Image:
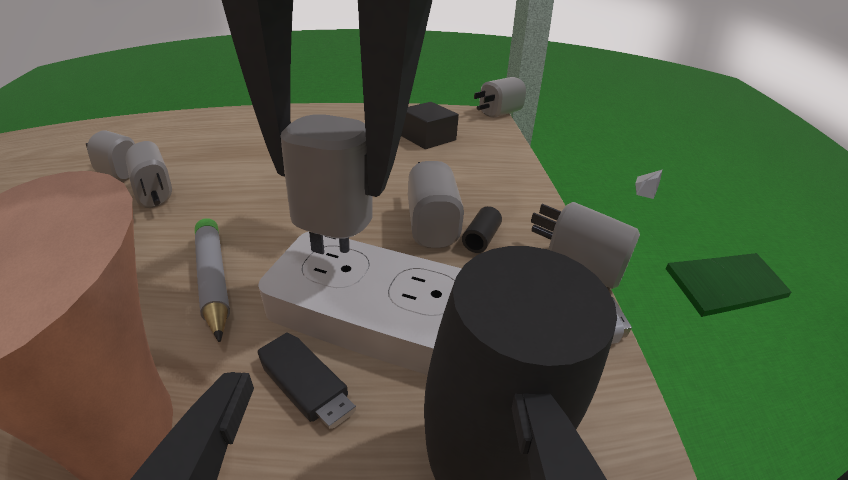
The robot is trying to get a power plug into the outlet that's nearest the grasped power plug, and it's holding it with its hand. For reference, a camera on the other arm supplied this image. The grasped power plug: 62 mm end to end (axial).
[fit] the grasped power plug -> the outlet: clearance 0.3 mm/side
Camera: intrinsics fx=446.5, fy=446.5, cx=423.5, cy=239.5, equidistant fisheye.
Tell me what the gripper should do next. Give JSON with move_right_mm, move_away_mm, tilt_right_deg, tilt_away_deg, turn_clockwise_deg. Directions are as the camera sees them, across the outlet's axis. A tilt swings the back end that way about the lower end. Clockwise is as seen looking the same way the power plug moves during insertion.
{"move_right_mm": 0.0, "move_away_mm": 0.2, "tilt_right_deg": 0, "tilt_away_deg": 0, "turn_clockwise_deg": 0}
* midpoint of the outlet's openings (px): (335, 265)
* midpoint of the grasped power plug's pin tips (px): (333, 247)
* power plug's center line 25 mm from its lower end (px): (330, 203)
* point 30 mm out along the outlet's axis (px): (331, 214)
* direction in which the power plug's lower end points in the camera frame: [-0.06, 0.80, 0.60]
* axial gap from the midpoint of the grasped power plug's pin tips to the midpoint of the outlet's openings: 11.4 mm
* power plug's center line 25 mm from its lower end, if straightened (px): (330, 203)
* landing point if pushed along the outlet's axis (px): (335, 265)
